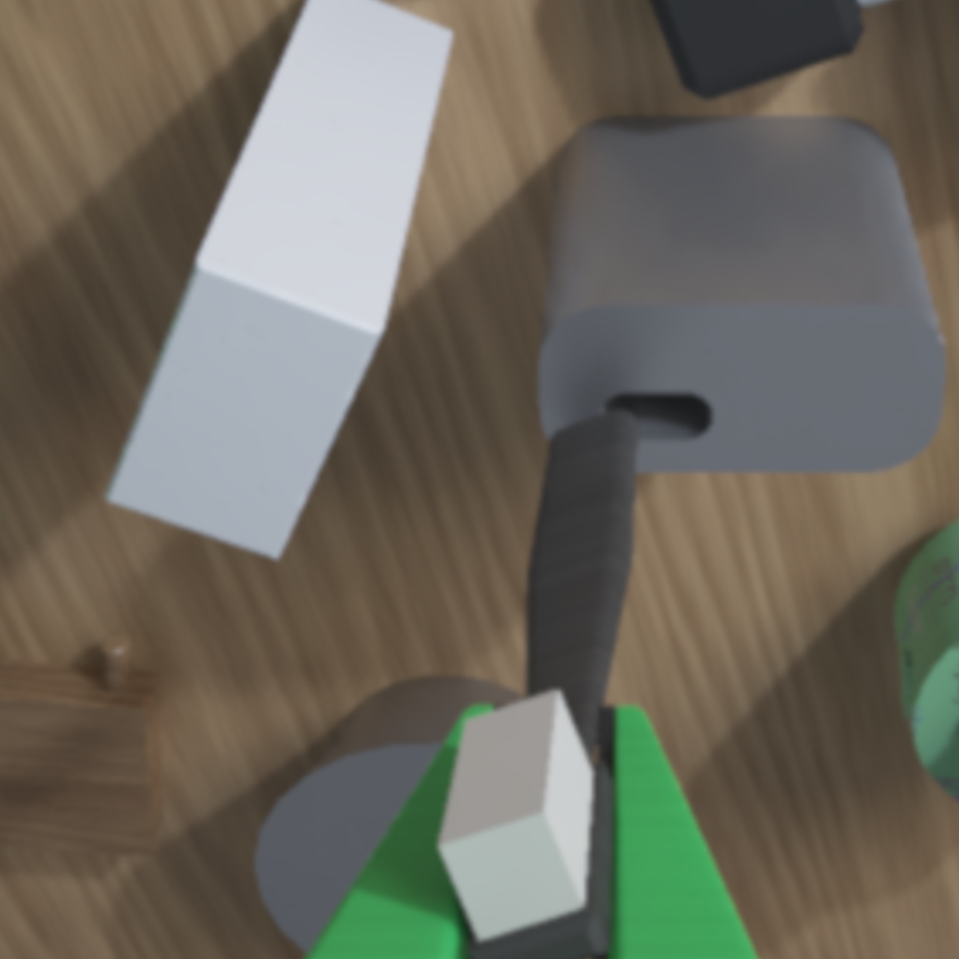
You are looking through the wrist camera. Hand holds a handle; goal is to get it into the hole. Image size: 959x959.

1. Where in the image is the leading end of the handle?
(594, 426)

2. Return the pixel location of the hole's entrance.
(656, 416)

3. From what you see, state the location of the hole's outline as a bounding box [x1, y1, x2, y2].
[600, 392, 712, 440]

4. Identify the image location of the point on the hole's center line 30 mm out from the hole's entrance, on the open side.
(657, 542)

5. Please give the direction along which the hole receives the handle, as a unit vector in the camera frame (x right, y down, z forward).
[0.00, -0.49, 0.87]

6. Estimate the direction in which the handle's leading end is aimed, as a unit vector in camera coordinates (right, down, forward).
[0.01, -0.22, 0.98]

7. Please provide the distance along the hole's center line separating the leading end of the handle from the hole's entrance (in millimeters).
1.0 mm

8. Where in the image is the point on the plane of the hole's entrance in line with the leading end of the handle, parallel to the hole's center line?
(594, 422)

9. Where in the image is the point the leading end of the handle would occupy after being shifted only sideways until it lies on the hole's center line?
(656, 420)

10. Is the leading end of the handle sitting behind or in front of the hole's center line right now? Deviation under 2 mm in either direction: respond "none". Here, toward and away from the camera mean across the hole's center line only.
none

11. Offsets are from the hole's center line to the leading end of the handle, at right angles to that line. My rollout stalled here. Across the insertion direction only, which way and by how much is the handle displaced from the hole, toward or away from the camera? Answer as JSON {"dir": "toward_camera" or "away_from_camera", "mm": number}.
{"dir": "away_from_camera", "mm": 1.3}

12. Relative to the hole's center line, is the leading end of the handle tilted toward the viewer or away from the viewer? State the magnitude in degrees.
Away, 17°

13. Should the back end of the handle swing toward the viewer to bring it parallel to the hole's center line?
No

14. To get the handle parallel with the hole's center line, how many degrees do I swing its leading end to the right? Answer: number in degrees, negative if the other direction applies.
-1

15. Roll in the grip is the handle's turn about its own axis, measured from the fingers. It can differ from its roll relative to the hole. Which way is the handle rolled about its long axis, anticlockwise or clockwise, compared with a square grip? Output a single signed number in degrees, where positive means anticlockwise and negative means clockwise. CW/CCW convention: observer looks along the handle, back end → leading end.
20

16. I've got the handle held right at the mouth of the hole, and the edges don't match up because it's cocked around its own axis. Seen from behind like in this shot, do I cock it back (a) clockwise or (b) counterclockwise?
a

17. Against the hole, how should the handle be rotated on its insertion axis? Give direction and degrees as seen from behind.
Clockwise 20°
